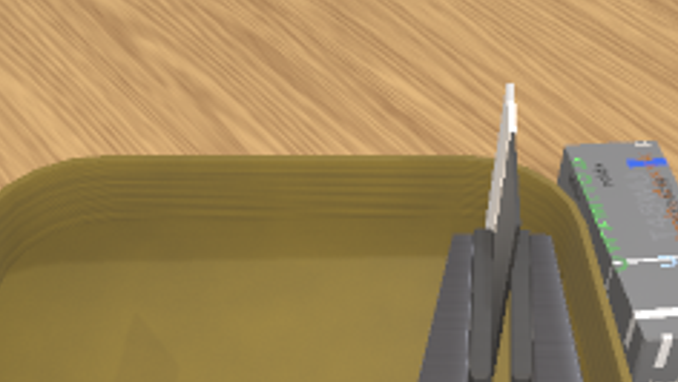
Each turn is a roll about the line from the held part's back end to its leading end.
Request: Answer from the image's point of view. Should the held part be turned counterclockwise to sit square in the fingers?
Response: Yes
